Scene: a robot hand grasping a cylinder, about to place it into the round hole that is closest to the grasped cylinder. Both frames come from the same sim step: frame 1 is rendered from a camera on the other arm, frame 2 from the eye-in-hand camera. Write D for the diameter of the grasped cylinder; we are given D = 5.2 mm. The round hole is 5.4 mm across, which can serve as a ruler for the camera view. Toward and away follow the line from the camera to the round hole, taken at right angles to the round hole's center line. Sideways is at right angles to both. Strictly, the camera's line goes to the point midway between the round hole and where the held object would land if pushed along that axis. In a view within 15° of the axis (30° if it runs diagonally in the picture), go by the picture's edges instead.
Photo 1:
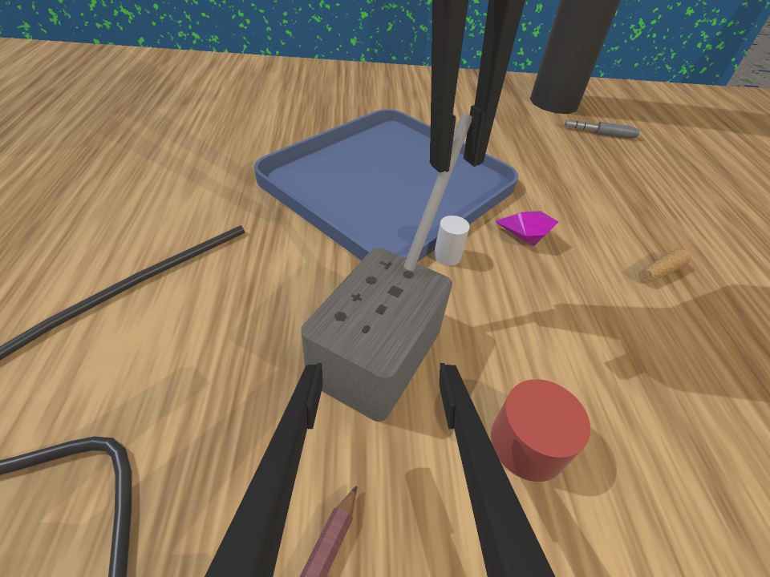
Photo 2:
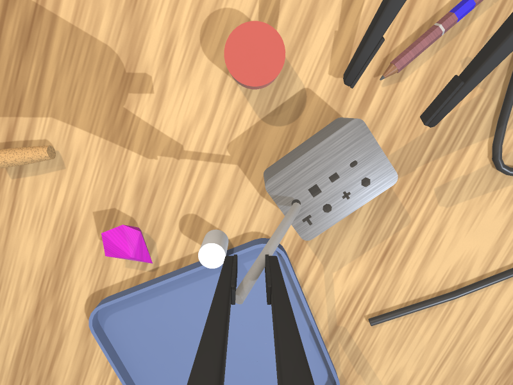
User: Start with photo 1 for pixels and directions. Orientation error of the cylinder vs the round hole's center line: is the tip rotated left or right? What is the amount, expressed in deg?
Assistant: Left, 12°

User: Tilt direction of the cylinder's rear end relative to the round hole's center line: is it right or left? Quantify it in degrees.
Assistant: Right, 12°

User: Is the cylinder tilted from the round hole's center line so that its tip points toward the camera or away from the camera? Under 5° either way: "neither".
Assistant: Toward

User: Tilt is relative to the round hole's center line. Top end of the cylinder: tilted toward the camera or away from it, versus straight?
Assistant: Away

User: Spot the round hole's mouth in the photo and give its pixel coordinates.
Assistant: (408, 274)

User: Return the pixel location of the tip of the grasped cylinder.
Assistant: (408, 268)

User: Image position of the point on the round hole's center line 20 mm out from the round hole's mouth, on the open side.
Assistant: (413, 243)

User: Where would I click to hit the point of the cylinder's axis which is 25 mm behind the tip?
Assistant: (427, 219)

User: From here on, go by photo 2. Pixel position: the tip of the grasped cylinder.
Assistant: (296, 206)

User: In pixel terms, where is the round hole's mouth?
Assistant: (296, 203)

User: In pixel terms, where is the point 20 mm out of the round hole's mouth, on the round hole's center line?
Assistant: (300, 213)

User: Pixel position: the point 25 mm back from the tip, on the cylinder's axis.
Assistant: (280, 231)

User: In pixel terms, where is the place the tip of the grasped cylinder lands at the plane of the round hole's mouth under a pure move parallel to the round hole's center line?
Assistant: (296, 204)

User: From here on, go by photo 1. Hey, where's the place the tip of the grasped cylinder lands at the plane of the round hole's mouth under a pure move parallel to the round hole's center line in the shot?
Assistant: (407, 273)

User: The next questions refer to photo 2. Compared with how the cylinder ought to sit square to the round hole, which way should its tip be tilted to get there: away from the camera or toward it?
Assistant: Away from the camera
